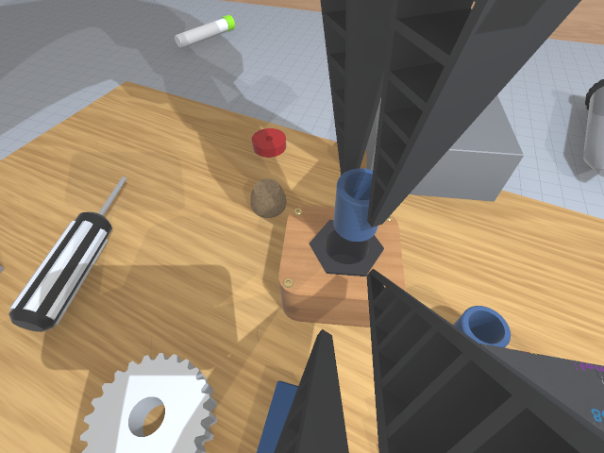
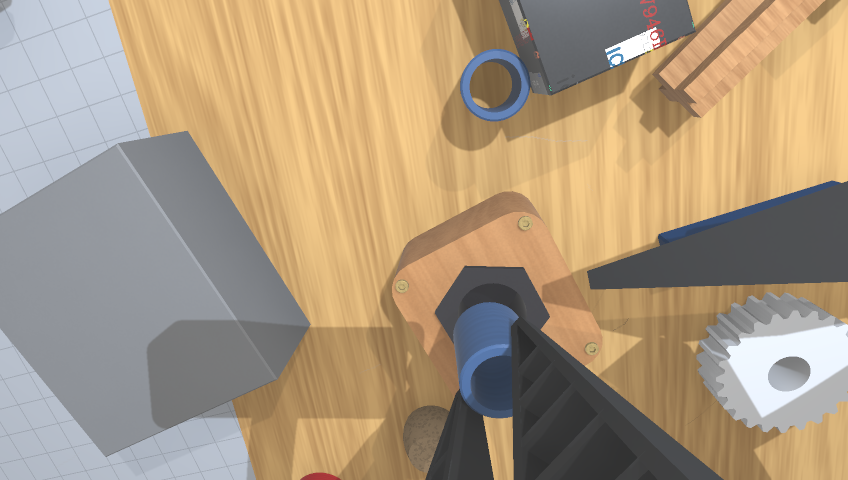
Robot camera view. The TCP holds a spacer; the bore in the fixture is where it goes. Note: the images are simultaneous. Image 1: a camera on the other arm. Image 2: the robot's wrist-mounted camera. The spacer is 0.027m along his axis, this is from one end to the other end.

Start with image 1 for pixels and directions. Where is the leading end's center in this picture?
(355, 223)

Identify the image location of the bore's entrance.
(346, 245)

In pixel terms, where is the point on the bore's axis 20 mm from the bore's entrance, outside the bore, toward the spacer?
(350, 221)

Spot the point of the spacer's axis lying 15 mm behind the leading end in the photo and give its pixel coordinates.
(359, 203)

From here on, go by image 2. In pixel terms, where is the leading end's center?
(488, 334)

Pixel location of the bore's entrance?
(492, 315)

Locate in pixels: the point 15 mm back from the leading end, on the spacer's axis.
(495, 359)

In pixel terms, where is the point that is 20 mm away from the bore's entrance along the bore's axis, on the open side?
(496, 344)

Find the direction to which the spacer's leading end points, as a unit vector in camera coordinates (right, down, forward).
[0.00, -0.28, 0.96]

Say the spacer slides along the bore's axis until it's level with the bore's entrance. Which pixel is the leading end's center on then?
(485, 310)

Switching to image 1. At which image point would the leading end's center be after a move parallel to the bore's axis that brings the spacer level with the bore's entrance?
(351, 243)

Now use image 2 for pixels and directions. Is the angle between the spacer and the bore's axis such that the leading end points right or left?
Left

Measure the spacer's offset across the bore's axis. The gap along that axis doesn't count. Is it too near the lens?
Yes

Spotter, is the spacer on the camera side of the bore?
Yes

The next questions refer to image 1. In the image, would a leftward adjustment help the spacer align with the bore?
Yes

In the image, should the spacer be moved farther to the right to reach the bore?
No
